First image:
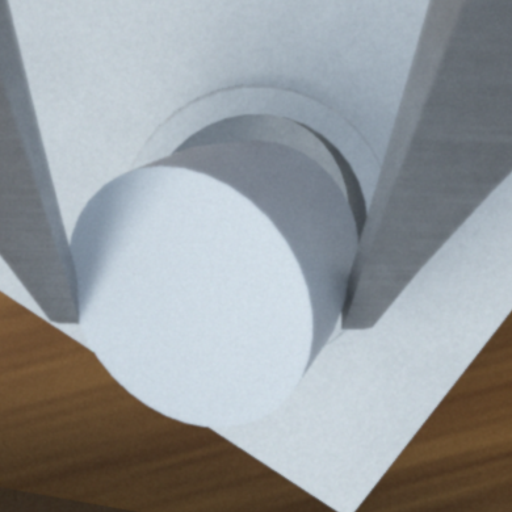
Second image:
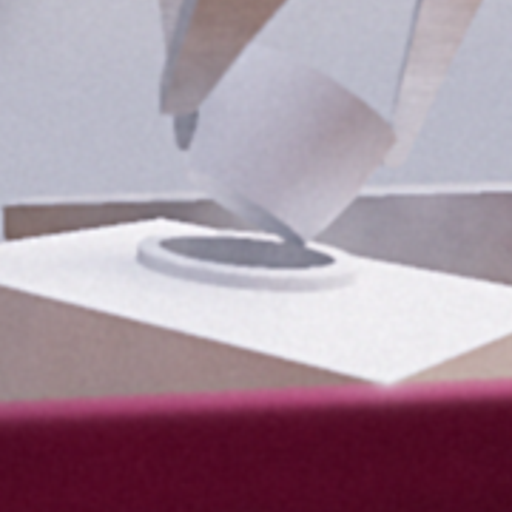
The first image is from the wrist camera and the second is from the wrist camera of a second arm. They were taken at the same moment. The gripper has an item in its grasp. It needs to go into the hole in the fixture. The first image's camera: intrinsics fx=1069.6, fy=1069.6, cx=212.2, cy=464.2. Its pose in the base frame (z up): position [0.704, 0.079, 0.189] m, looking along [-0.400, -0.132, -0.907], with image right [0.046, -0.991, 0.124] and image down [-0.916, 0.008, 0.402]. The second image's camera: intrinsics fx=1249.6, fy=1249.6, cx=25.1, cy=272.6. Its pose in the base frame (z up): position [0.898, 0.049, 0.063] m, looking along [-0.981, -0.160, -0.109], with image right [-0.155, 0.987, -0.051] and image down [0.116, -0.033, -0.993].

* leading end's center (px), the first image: (268, 236)
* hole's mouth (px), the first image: (255, 231)
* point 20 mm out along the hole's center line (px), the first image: (261, 251)
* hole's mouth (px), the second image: (246, 251)
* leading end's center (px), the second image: (243, 207)
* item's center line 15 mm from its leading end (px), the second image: (288, 135)
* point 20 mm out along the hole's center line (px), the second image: (258, 138)
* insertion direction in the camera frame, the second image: [-0.07, 0.98, 0.21]
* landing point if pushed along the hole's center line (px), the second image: (238, 250)
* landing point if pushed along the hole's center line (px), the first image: (265, 229)
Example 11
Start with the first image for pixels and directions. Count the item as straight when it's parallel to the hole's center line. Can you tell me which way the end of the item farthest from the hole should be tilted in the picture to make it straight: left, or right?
Right
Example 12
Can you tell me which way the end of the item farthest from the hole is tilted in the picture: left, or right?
Left
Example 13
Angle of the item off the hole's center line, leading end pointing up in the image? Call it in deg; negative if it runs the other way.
14
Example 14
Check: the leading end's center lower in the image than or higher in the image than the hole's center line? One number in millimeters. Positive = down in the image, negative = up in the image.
-0.3
